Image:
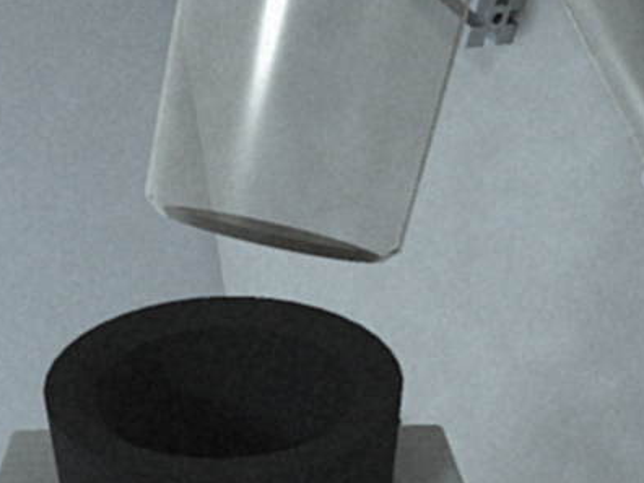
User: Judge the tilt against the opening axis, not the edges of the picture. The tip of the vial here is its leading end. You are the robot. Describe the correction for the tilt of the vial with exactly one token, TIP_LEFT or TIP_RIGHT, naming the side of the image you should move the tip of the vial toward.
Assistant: TIP_RIGHT
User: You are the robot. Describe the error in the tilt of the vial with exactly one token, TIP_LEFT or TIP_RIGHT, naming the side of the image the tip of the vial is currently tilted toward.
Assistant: TIP_LEFT
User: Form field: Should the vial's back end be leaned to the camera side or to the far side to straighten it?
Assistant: The back end should be leaned 13° to the camera side.
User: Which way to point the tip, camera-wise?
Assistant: Away from the camera.
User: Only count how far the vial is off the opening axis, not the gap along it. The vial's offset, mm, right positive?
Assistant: 4 mm
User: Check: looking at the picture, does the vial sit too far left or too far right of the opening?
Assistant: Too far right
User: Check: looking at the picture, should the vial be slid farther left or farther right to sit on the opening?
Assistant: Farther left
